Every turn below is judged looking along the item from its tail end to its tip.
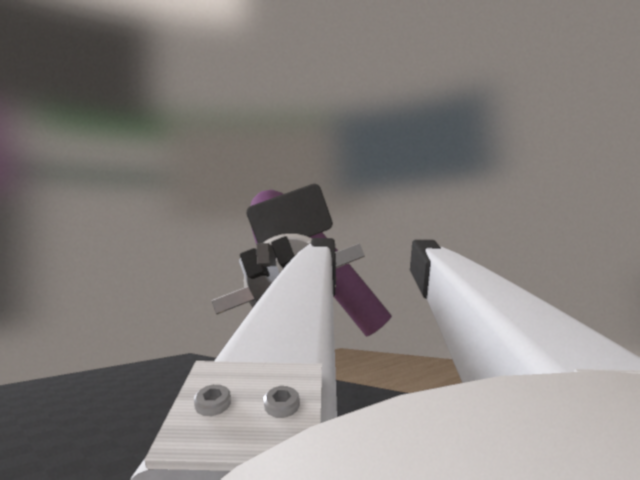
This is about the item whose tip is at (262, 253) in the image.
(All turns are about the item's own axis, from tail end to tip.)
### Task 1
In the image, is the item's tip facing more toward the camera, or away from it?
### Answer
Toward
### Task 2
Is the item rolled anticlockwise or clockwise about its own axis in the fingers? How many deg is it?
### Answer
18° anticlockwise
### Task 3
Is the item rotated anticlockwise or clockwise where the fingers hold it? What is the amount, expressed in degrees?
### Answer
18° anticlockwise
